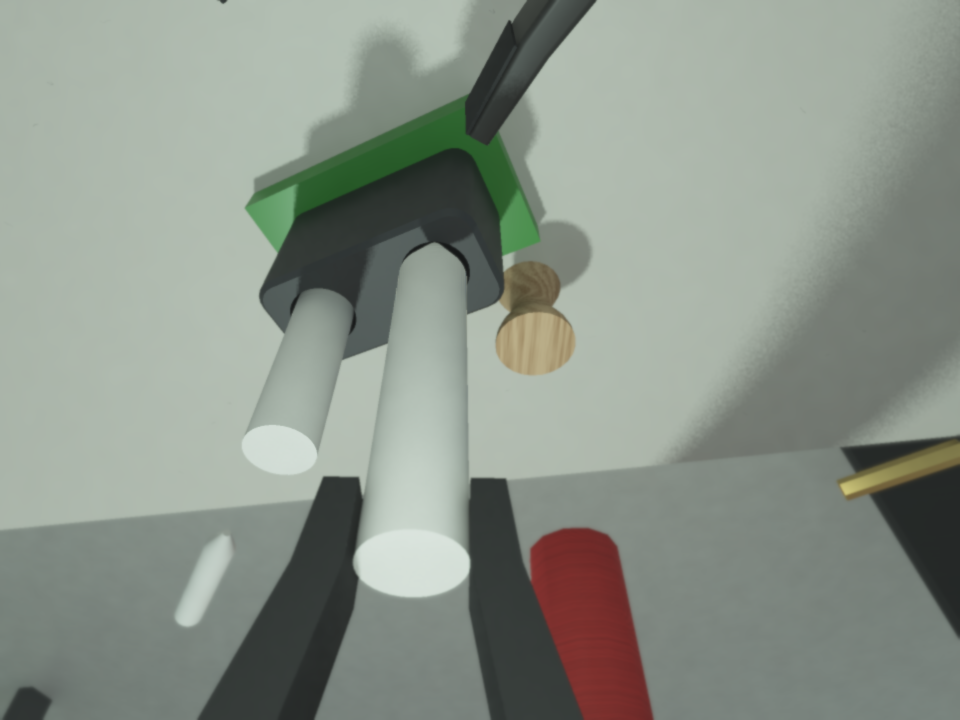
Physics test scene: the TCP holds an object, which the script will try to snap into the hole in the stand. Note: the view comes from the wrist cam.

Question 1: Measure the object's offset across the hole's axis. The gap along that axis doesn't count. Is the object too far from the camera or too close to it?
Too close to the camera, by 10.3 mm.
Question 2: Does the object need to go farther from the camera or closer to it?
Farther from the camera, by 10.3 mm.
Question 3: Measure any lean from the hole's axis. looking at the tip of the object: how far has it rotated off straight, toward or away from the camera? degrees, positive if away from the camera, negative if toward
+2°
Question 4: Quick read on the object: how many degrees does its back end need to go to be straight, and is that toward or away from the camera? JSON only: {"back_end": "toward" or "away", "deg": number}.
{"back_end": "away", "deg": 2}
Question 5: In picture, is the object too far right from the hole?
No
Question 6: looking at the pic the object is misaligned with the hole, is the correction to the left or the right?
to the right
